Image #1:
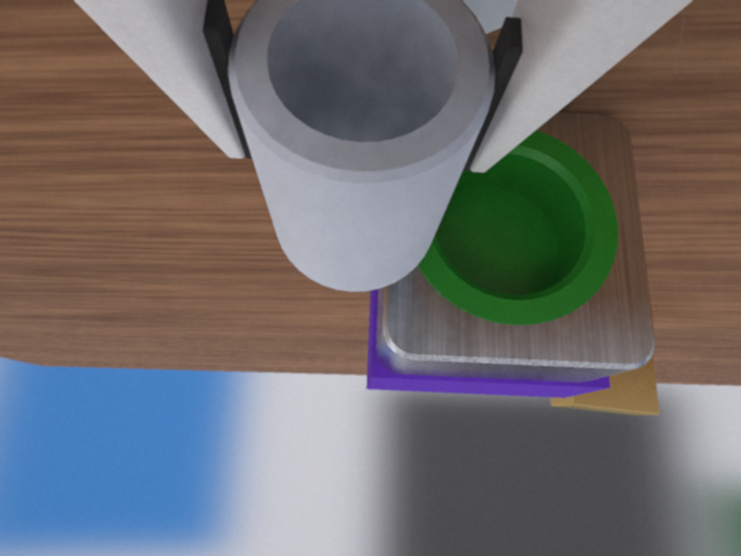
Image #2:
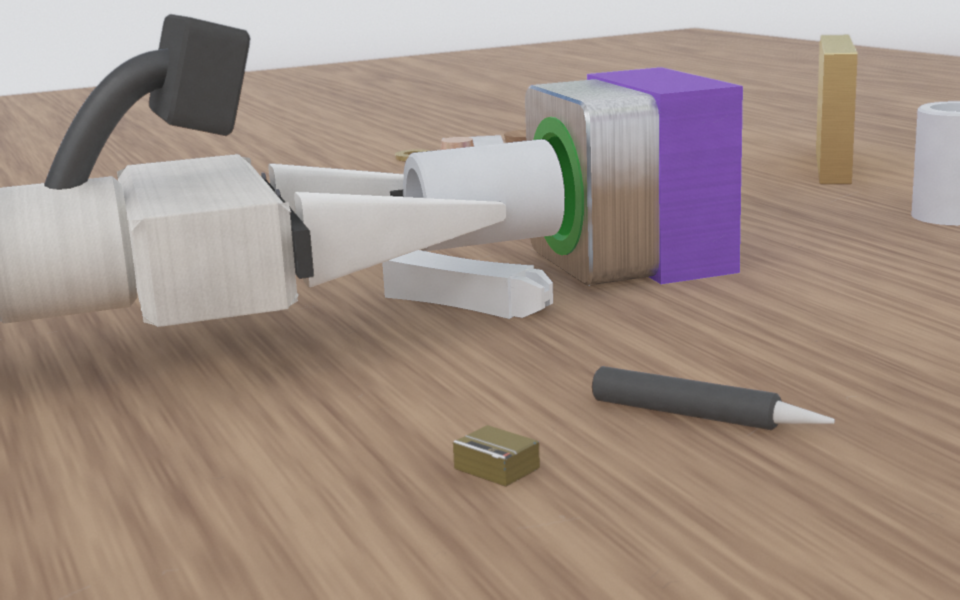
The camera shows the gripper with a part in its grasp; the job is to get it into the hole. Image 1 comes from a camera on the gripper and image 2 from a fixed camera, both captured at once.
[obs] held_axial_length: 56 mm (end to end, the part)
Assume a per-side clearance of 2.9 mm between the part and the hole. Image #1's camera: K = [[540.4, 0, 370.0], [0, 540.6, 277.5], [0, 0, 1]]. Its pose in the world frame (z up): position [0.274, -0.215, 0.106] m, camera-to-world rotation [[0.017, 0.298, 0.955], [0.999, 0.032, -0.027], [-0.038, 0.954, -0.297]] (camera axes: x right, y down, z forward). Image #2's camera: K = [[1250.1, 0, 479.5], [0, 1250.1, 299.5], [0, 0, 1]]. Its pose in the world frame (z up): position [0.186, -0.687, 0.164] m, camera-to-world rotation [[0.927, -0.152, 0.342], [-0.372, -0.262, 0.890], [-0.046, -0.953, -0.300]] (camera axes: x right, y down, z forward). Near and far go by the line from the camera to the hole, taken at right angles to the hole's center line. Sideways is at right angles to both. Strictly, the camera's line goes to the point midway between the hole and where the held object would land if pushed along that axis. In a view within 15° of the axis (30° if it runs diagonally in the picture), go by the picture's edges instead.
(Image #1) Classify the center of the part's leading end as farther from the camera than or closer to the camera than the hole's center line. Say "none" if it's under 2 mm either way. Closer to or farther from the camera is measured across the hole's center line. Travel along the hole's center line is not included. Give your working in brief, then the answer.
Image #1: leading end at x=355, y=214, hole at x=511, y=218
Image #2: leading end at x=546, y=187, hole at x=554, y=186
Let g be the gap along the axis, d the offset away from image #1's camera, and s the offset to the right in image #1
s ≈ -39.0 mm
In image #1 it looks -20.2 mm out along the axis: 0.48 g + 0.85 d + 0.22 s = -20.2
In image #2 it looks 3.5 mm out along the axis: 0.94 g + 0.2 d + 0.29 s = 3.5
Solving: g = 21.2 mm, d = -25.6 mm
Answer: closer

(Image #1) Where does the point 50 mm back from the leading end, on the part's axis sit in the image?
x=362, y=85

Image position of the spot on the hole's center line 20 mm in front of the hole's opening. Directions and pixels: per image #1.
x=534, y=187

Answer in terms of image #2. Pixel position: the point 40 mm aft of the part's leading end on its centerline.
x=454, y=198

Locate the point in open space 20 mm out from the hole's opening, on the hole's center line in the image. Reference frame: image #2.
x=513, y=191

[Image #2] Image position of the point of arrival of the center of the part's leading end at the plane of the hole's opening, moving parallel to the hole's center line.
x=594, y=182

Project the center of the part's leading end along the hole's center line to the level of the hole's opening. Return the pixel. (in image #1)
x=354, y=244
